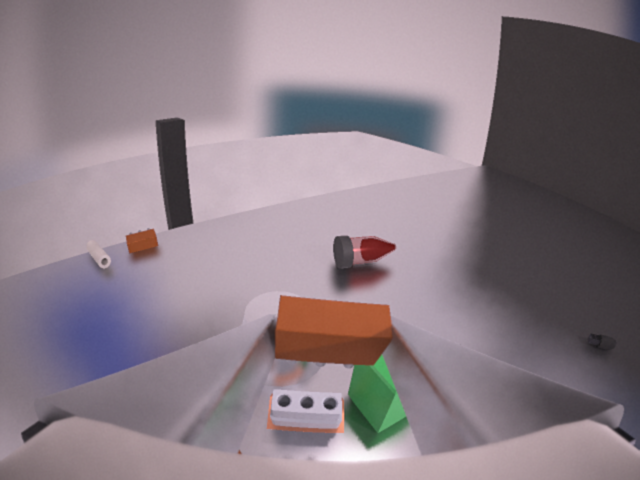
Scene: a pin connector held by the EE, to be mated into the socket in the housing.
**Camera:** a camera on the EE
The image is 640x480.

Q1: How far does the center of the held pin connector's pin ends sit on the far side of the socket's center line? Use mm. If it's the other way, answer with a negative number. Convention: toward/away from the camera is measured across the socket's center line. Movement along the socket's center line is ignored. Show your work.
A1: Leading end at (320, 361), socket at (306, 402)
Gap along the axis ≈ 39.5 mm
Pushed straight in, it lands at (316, 391)
Its miss has a component of 11.2 px to the far side
Scale that way ≈ 1.75 px/mm
Offset = 11.2 / 1.75 = 6.4 mm
So: 6.4
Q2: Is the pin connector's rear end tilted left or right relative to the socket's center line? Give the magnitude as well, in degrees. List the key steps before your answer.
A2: Leading end at (320, 361)
30 mm back along its center line: (332, 328)
If it were straight, that would be at (325, 325)
The difference has a component of 7.1 px right
At about 2.95 px/mm, that's 7.1 / 2.95 = 2.4 mm
Its rear end leans asin(2.4 / 30) = 5° that way, so its leading end points left
So: Right, 5°
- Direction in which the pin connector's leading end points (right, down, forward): [-0.13, 0.70, 0.70]
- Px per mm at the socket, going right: 1.9
